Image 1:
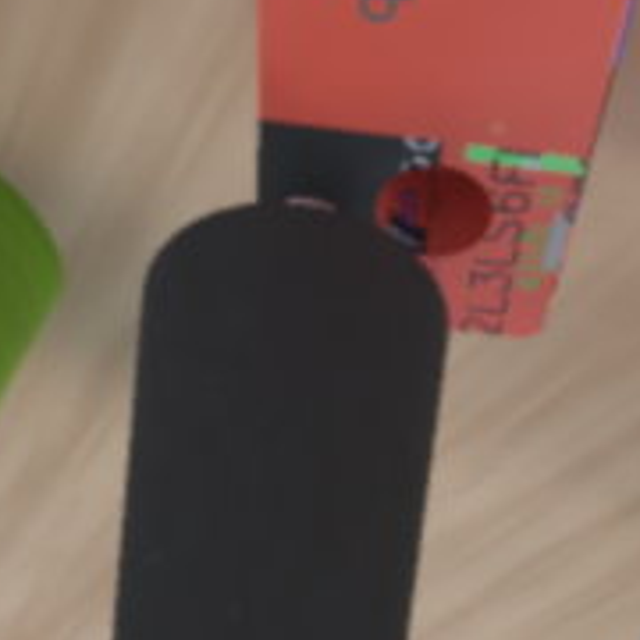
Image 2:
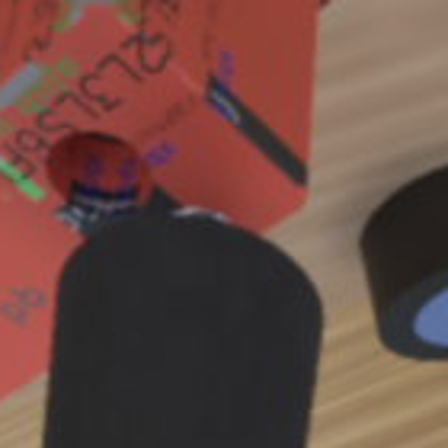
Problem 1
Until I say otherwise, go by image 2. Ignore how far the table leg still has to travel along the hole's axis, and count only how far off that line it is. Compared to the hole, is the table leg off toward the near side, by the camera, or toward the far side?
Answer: Toward the far side, 5 mm.
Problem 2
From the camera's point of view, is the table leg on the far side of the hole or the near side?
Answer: The far side
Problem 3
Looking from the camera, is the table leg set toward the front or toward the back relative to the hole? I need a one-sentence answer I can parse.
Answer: It is set toward the back.
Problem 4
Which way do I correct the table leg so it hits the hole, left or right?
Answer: left
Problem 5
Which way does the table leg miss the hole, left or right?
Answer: right
